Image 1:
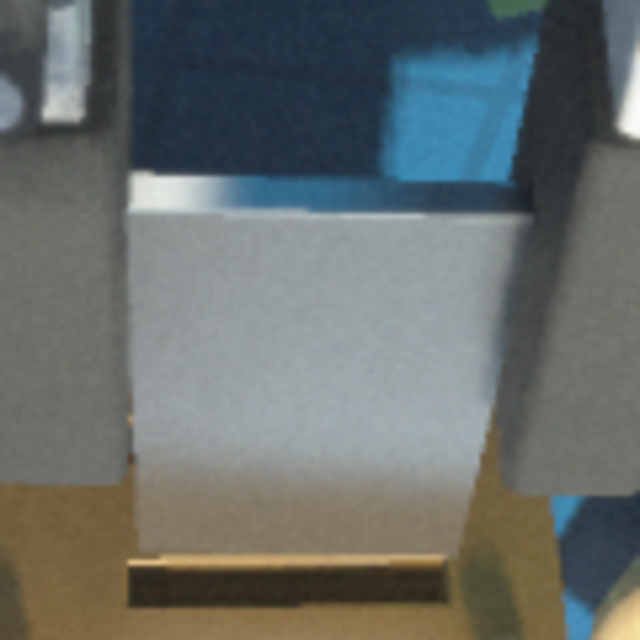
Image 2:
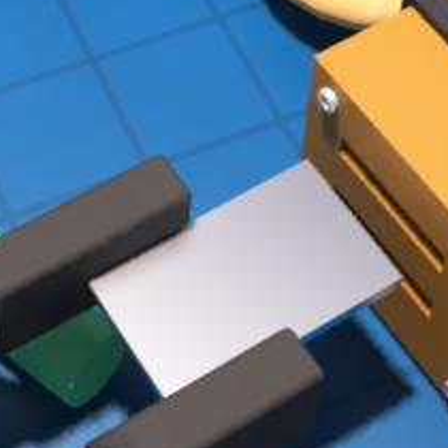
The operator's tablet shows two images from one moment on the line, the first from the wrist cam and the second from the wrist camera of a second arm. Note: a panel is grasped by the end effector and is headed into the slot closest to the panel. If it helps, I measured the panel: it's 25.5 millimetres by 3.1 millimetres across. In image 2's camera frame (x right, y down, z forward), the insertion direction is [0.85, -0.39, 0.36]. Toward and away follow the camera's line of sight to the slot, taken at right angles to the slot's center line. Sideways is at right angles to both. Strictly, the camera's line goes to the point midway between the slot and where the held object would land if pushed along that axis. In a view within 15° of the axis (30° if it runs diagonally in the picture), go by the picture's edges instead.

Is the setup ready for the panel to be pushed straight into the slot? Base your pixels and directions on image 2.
No. Twist the panel 2 deg counterclockwise, as seen from its rear end. Then guide it straight in.
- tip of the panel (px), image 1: (297, 539)
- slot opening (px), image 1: (287, 581)
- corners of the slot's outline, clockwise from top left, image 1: (129, 562), (444, 558), (447, 601), (129, 605)
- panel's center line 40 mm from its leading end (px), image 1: (328, 225)
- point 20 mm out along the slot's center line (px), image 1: (299, 453)
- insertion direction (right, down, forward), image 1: [-0.02, 0.50, 0.87]
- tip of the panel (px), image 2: (353, 221)
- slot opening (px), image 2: (390, 203)
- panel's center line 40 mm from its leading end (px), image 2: (143, 339)
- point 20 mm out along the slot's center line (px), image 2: (290, 260)
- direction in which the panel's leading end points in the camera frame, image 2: [0.85, -0.39, 0.36]
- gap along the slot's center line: 7 mm
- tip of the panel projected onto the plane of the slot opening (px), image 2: (388, 201)
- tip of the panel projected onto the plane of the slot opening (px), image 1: (293, 582)
